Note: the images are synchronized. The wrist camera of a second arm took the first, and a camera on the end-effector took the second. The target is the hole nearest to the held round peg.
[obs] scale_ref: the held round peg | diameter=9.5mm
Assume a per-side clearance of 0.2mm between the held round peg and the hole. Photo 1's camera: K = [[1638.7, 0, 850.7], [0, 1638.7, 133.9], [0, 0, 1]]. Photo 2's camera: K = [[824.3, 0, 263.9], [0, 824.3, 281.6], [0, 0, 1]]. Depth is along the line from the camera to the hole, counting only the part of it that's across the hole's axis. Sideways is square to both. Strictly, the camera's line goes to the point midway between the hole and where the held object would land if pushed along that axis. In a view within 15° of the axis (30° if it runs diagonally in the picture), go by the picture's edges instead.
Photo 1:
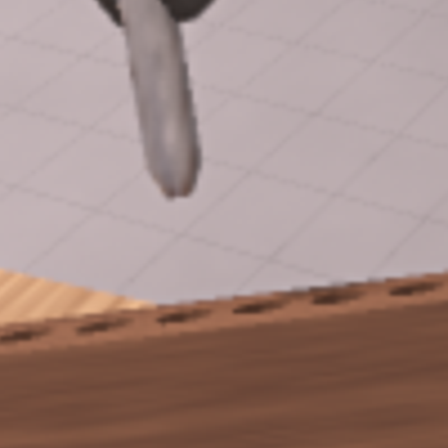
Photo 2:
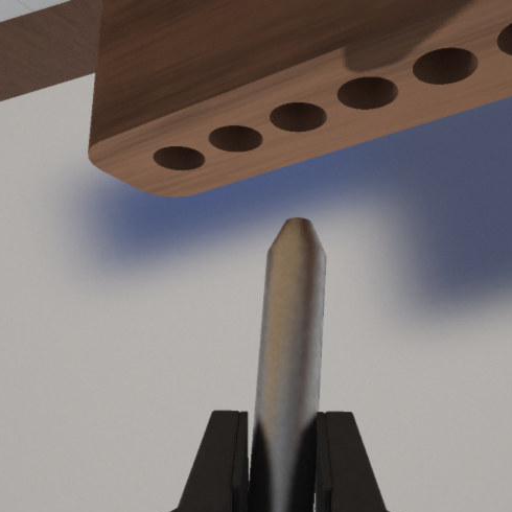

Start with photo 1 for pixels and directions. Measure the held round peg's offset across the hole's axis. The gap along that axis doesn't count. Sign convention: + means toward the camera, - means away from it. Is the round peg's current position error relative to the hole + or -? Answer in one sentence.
The error is -.
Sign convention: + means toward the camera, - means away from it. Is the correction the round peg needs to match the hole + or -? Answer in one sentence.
The correction is +.
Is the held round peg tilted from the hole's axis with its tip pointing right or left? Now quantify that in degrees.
1° right
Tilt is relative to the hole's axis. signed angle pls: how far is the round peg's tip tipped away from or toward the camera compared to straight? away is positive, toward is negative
-4°
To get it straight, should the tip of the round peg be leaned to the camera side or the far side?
Lean it 4° to the far side.
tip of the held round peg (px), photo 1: [179, 196]
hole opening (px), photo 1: [183, 316]
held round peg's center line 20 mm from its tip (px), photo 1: [161, 85]
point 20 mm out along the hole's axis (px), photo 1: [166, 206]
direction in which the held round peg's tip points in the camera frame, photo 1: [0.13, 0.99, 0.07]
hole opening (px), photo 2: [298, 117]
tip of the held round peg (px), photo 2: [298, 223]
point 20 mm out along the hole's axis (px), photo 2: [298, 224]
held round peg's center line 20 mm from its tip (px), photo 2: [291, 342]
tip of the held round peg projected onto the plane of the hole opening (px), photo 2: [298, 108]
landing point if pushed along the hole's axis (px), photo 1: [197, 312]
